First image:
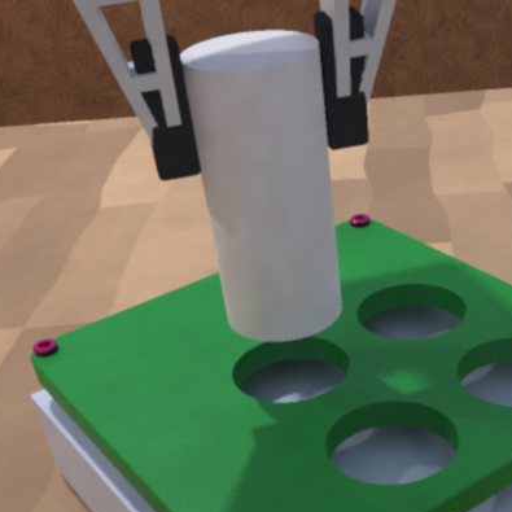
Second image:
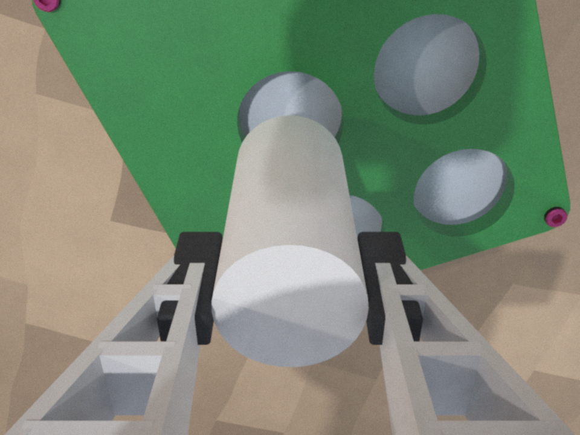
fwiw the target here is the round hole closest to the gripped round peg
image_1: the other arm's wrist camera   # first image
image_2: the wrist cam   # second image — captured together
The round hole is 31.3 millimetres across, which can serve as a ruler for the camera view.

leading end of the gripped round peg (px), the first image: x=284, y=310
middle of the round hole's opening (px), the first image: x=290, y=367
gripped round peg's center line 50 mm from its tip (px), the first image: x=256, y=100
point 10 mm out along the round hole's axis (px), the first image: x=286, y=335
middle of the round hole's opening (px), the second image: x=290, y=123
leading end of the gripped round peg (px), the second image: x=289, y=165
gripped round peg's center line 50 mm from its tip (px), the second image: x=289, y=277
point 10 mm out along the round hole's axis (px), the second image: x=290, y=137
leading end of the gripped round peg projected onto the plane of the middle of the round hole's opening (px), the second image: x=289, y=136
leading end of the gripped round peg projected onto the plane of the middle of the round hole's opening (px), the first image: x=293, y=375
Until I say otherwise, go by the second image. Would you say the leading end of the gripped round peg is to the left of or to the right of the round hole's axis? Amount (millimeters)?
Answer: 0 mm
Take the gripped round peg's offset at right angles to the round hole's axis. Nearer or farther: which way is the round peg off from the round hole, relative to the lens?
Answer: Farther
